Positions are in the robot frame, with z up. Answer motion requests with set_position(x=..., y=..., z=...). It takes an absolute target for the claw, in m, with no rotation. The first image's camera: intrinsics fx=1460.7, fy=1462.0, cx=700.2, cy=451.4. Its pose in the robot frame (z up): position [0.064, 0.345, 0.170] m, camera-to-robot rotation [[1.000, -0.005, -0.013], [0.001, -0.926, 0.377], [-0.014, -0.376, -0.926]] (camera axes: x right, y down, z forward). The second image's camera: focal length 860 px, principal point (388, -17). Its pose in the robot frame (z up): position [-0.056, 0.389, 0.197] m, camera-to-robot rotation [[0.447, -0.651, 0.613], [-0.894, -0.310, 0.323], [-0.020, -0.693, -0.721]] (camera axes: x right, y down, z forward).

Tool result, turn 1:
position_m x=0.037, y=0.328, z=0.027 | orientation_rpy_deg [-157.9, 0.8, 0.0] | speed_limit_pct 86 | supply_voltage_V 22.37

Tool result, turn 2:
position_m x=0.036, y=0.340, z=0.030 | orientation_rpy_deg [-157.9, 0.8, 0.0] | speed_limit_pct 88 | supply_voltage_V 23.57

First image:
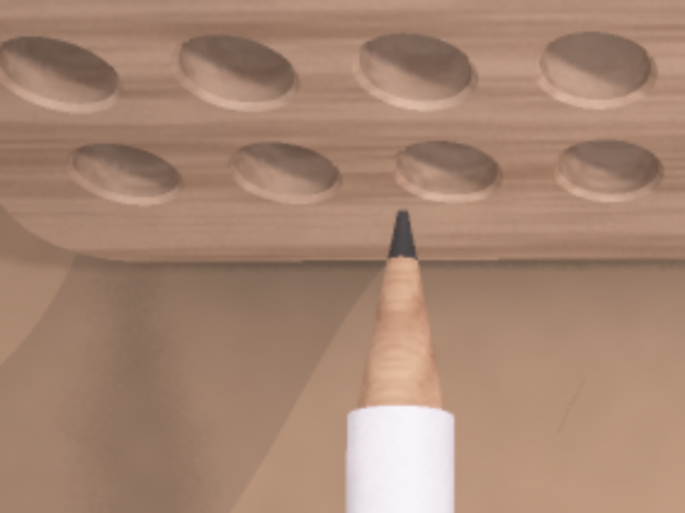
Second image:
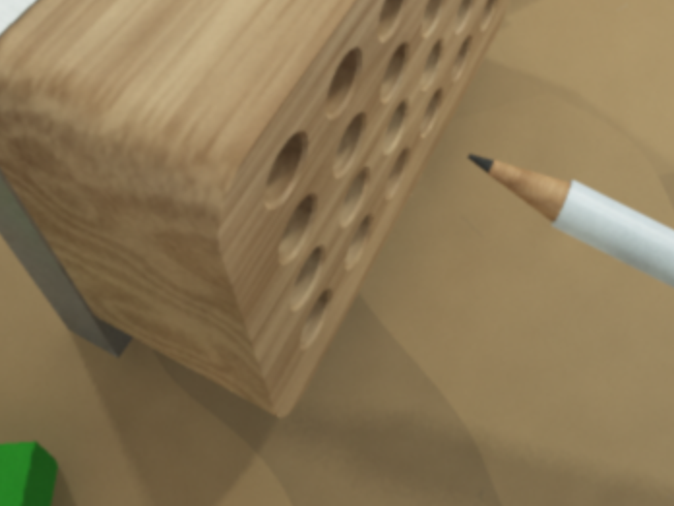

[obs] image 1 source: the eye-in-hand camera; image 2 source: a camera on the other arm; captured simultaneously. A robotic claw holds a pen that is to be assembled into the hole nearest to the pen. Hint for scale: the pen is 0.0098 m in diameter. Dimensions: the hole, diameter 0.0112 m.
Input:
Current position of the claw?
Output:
x=0.036, y=0.340, z=0.030
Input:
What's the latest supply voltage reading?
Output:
23.57 V
